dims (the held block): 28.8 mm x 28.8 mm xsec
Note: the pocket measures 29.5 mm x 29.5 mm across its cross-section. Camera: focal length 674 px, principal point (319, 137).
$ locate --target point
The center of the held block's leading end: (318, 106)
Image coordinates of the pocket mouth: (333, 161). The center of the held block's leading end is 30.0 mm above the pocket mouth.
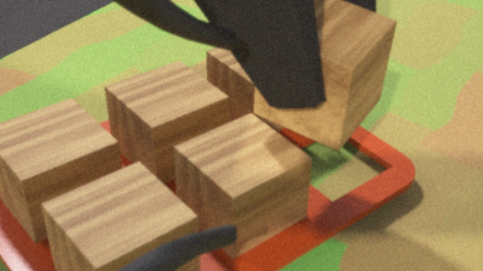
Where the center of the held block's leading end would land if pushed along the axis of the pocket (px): (311, 181)
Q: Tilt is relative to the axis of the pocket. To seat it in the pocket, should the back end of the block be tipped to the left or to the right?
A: left
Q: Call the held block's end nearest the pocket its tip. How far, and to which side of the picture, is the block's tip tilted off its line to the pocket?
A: 2.1° to the left
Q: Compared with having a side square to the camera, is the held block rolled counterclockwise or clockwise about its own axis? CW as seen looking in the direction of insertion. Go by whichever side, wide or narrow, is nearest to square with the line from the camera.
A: Clockwise
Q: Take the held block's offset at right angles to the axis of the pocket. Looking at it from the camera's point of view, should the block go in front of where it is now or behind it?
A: behind
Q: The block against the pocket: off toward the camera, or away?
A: toward the camera
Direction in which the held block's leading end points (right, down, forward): [-0.11, 0.74, 0.66]
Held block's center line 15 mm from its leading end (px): (324, 67)
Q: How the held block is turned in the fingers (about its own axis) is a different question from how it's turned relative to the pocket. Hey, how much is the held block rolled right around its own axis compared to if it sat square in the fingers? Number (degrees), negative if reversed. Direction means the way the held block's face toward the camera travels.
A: -1.9
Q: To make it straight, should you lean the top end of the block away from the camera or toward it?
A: away
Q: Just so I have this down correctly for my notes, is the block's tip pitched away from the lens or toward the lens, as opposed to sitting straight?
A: Away
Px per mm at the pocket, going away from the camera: 1.8
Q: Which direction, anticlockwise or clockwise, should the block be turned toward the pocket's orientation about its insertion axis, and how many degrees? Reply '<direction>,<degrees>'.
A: clockwise,18.9
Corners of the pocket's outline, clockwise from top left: (274, 156), (334, 126), (393, 166), (332, 201)
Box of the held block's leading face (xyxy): [253, 67, 379, 151]
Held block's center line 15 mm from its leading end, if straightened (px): (322, 64)
